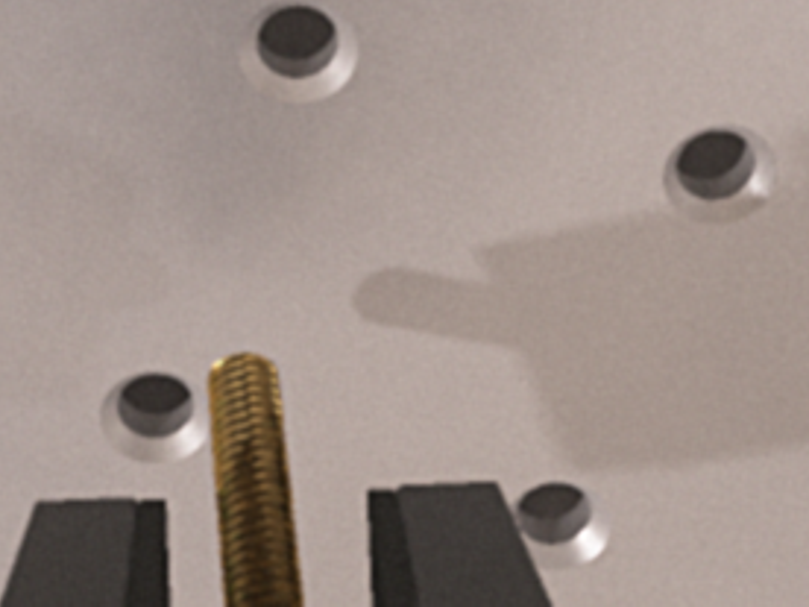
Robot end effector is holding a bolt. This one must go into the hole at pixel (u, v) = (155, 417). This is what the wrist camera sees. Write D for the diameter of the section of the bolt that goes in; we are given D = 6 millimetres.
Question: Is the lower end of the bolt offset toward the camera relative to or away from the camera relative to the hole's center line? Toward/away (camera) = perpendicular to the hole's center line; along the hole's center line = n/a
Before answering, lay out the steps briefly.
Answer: Tip at (242, 375), hole at (155, 417)
Gap along the axis ≈ 11.0 mm
Pushed straight in, it lands at (239, 287)
Its miss has a component of 129.4 px toward the camera
Scale that way ≈ 9.69 px/mm
Offset = 129.4 / 9.69 = 13.4 mm
Final answer: toward

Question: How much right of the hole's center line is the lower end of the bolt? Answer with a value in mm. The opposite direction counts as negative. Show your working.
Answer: Tip at (242, 375), hole at (155, 417)
Gap along the axis ≈ 11.0 mm
Pushed straight in, it lands at (239, 287)
Its miss has a component of 84.0 px right
Scale that way ≈ 11.45 px/mm
Offset = 84.0 / 11.45 = 7.3 mm
Final answer: 7.3

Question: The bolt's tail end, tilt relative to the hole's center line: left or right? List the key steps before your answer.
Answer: Tip at (242, 375)
10 mm back along its center line: (252, 485)
If it were straight, that would be at (245, 467)
The difference has a component of 8.0 px right
At about 13.16 px/mm, that's 8.0 / 13.16 = 0.6 mm
Its tail end leans asin(0.6 / 10) = 3° that way, so its tip points left
Final answer: right

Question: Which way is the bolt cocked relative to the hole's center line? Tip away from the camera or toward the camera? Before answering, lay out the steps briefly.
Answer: If it were straight, the bolt would be seen about 39° from end-on
It's seen about 50° from end-on
Its tail end leans 50 - 39 = 11° away from the camera, so its tip points toward the camera
Final answer: toward
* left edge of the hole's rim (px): (116, 417)
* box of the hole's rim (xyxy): [116, 384, 194, 450]
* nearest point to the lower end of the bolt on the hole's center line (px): (152, 512)
